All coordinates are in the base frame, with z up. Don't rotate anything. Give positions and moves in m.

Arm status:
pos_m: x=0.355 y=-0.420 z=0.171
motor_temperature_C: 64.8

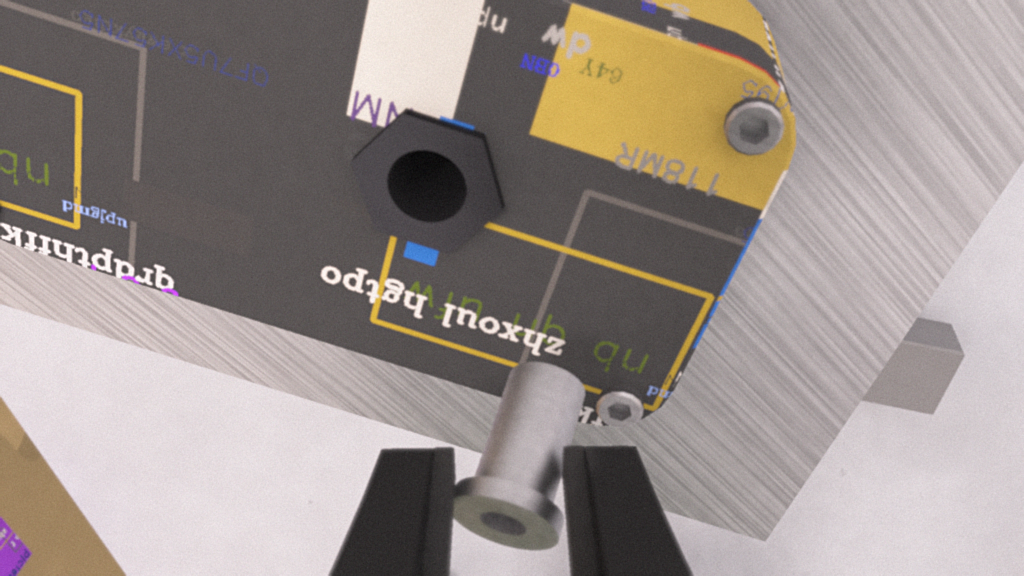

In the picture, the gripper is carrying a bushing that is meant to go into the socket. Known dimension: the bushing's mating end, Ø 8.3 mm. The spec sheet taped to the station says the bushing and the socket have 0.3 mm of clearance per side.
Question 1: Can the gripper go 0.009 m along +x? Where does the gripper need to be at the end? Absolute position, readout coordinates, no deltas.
x=0.364 y=-0.420 z=0.171
